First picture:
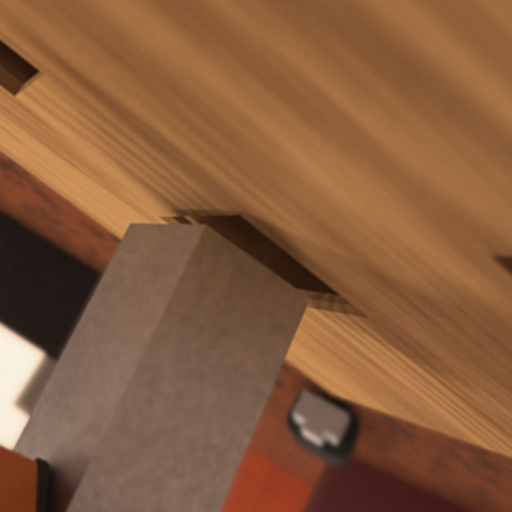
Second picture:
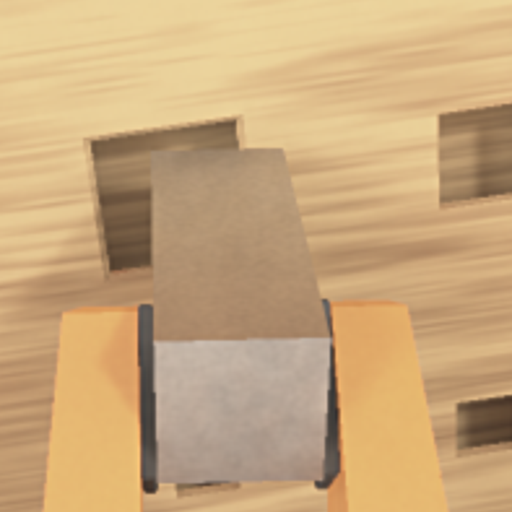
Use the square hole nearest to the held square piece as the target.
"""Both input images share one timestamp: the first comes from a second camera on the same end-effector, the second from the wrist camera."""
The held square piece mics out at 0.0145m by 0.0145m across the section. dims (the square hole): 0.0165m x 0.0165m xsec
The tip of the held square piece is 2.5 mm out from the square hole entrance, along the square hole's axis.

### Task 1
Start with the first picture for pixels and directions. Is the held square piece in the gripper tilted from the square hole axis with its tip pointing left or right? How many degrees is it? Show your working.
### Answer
Tip at (215, 259)
20 mm back along its center line: (129, 441)
If it were straight, that would be at (113, 431)
The difference has a component of 18.4 px right
At about 10.51 px/mm, that's 18.4 / 10.51 = 1.8 mm
Its back end leans asin(1.8 / 20) = 5° that way, so its tip points left
Final answer: 5° left
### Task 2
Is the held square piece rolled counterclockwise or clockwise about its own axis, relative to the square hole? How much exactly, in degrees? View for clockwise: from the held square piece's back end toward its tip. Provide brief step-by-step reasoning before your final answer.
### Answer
Across its tip, its midline runs from (164, 223) to (263, 291)
Matched to the square hole, that would run from (161, 223) to (267, 292)
So it's rolled about 6° clockwise
Final answer: 6° clockwise
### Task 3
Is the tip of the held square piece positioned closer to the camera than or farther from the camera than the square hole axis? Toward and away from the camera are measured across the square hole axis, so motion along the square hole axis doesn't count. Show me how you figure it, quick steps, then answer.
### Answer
The first picture: tip at (215, 259), square hole at (255, 263)
The second picture: tip at (216, 209), square hole at (172, 201)
Let g be the gap along the axis, d the offset away from the first picture's camera, and s the offset to the right in the first picture
s ≈ -3.9 mm
In the first picture it looks 1.7 mm out along the axis: 0.97 g + 0.26 d + 0.01 s = 1.7
In the second picture it looks 2.1 mm out along the axis: 0.37 g - 0.86 d + 0.34 s = 2.1
Solving: g = 2.6 mm, d = -2.9 mm
Final answer: closer
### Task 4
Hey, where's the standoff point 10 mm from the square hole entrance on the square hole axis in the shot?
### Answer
(209, 343)
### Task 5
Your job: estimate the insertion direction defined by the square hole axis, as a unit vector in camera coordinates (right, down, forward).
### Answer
[0.53, -0.81, 0.25]
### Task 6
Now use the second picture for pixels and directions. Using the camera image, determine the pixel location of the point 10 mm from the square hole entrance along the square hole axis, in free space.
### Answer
(180, 235)
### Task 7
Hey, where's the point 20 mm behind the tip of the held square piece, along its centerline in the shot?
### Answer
(227, 294)
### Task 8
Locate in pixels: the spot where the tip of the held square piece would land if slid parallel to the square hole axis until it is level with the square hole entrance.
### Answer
(214, 201)
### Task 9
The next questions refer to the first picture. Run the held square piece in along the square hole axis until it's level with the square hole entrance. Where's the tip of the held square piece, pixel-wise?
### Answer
(227, 239)
